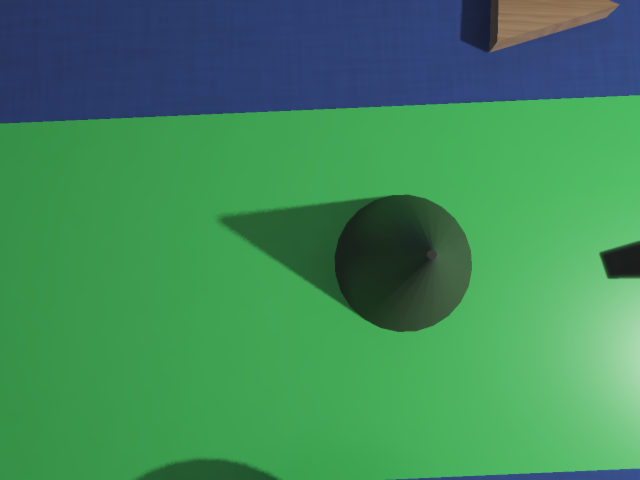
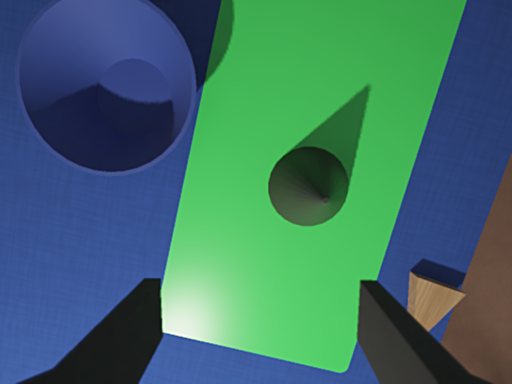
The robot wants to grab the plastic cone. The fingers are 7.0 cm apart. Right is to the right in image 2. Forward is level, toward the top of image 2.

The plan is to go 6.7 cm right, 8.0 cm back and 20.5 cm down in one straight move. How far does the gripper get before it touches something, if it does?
About 22.3 cm
